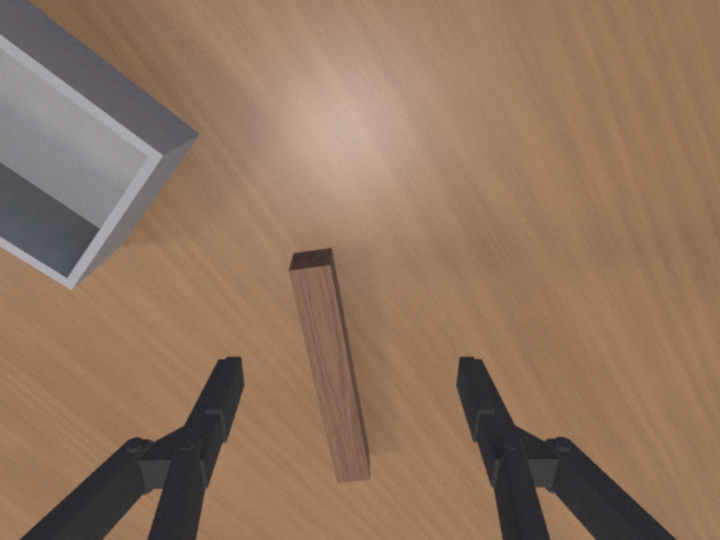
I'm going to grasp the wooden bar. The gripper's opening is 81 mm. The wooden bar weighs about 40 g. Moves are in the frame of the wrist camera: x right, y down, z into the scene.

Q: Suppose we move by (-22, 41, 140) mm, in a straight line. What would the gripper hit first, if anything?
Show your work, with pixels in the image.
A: Path of the gripper's tip: (350, 371) to (321, 389)
Height above the table: 87 mm to -23 mm
After 116 mm, a finger hits the table at (399, 395).
Answer: The table

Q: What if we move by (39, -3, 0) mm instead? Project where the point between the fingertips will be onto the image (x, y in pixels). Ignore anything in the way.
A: (453, 363)

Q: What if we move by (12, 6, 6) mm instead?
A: (382, 383)
